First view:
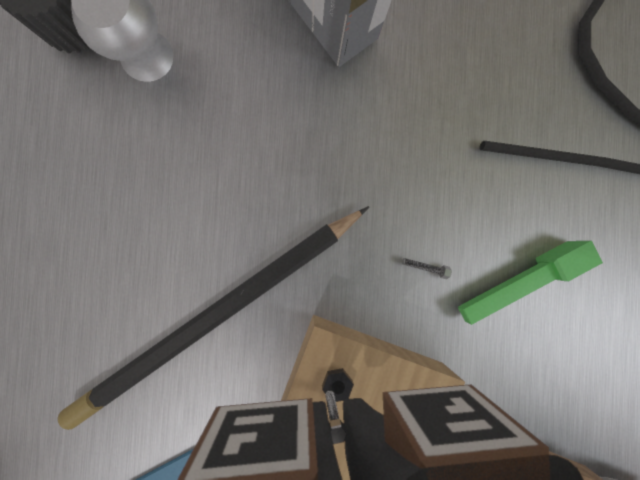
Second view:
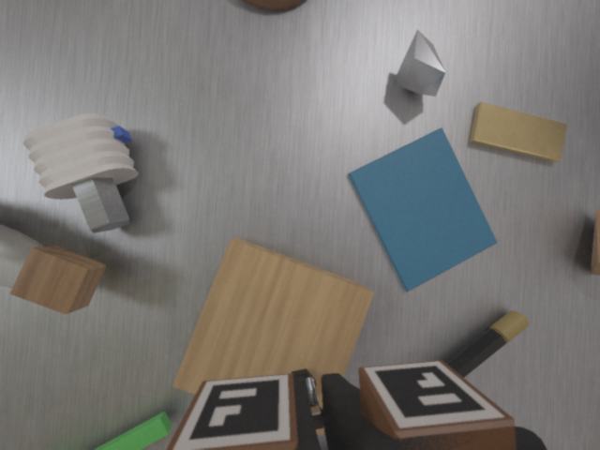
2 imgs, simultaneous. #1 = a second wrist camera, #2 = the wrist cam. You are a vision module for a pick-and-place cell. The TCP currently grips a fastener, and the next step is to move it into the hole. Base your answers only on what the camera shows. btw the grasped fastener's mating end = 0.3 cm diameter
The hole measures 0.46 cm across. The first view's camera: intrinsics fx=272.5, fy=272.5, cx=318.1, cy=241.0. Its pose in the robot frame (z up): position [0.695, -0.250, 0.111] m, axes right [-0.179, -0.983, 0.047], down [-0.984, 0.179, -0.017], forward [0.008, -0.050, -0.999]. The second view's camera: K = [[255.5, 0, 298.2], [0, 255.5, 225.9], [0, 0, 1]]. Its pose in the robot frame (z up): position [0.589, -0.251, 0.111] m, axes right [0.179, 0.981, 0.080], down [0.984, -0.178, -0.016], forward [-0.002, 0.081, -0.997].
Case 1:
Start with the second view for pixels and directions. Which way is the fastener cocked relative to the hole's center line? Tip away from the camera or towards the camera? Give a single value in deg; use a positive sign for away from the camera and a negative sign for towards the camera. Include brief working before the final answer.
If it were straight, the fastener would be seen about 31° from end-on
It's seen about 31° from end-on
Its back end leans 31 - 31 = 0°
Answer: 0
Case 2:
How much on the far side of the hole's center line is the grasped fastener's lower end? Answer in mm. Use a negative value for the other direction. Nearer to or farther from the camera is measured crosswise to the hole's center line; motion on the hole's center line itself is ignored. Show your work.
The second view: tip at [309, 380], hole at [301, 387]
The first view: tip at [329, 394], hole at [338, 387]
Let g be the gap along the axis, d the offset away from the second view's camera, and s the offset to the right in the second view
s ≈ 3.2 mm
In the second view it looks -1.5 mm out along the axis: 0.53 g + 0.85 d - 0.02 s = -1.5
In the first view it looks 1.5 mm out along the axis: 0.47 g - 0.88 d - 0.04 s = 1.5
Solving: g = 0.1 mm, d = -1.8 mm
Answer: -1.8
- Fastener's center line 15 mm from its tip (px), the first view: [335, 424]
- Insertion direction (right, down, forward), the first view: [-0.05, 0.02, 1.00]
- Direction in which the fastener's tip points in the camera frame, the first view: [-0.06, 0.02, 1.00]
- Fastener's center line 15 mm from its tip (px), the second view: [315, 410]
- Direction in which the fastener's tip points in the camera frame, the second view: [-0.06, 0.02, 1.00]
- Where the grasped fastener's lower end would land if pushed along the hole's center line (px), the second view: [309, 380]
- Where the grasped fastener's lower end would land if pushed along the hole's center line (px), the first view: [329, 394]
